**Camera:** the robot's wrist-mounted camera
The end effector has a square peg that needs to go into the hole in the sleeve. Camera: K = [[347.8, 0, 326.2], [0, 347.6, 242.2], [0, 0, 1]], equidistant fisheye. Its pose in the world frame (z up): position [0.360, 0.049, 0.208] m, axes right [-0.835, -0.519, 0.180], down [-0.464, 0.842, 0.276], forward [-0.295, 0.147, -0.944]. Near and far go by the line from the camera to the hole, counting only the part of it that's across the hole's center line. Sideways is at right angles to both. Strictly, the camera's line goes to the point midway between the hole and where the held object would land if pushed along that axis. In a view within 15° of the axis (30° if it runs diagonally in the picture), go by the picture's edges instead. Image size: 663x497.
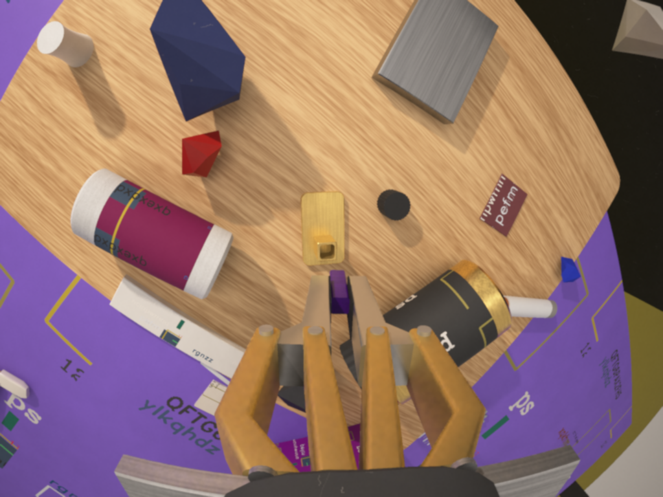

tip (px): (337, 277)
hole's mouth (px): (327, 251)
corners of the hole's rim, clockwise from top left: (319, 245), (334, 244), (334, 258), (320, 259)
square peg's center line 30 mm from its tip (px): (339, 304)
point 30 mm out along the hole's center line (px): (338, 269)
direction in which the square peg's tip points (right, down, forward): [-0.01, -0.28, 0.96]
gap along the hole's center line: 32.4 mm
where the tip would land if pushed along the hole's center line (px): (325, 256)
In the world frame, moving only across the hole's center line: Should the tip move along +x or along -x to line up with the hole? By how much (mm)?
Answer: +x, 0.7 mm
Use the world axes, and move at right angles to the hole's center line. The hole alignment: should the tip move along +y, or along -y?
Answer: -y
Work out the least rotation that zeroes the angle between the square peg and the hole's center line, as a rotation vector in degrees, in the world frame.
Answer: [5, -8, 0]
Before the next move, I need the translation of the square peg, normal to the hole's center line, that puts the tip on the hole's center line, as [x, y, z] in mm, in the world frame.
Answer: [0.7, -3.1, 0.0]
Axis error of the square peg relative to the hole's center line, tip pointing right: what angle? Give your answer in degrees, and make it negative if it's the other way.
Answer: 9
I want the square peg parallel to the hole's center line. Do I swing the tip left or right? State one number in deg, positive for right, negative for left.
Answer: -9
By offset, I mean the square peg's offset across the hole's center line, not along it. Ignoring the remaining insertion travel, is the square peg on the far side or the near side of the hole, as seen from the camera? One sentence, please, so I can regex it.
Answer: It is on the far side.
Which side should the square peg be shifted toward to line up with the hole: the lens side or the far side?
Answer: the lens side
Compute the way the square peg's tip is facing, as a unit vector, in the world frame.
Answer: [-0.14, -0.09, -0.99]
